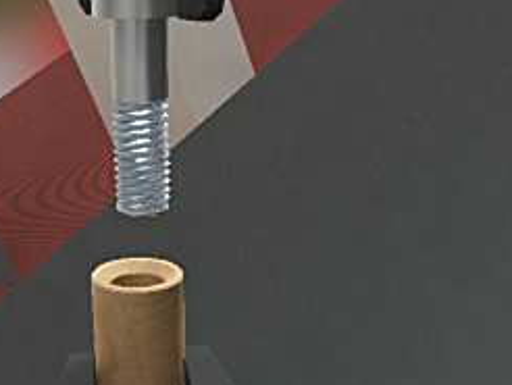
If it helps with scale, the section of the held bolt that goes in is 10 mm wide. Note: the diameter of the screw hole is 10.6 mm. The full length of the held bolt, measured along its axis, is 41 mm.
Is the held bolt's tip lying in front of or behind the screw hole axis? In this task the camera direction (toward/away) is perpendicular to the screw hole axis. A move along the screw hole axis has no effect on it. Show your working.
Leading end at [142, 209], screw hole at [137, 273]
Gap along the axis ≈ 11.8 mm
Pushed straight in, it lands at [144, 269]
Its miss has a component of 3.5 px away from the viewer
Scale that way ≈ 1.88 px/mm
Offset = 3.5 / 1.88 = 1.9 mm
Final answer: Behind
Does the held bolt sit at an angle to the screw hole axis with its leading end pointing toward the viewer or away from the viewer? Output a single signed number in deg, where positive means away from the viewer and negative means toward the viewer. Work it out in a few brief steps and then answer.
If it were straight, the held bolt would be seen about 73° from end-on
It's seen about 73° from end-on
Its back end leans 73 - 73 = 0°
Final answer: 0
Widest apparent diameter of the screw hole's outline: 56 px
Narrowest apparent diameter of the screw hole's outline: 20 px
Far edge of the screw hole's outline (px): [137, 263]
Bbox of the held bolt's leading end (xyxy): [117, 201, 168, 216]
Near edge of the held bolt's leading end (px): [143, 216]
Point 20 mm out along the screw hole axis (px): [134, 167]
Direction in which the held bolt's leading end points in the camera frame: [0.02, 0.89, 0.45]
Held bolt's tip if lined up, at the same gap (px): [135, 212]
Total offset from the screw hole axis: 2.3 mm
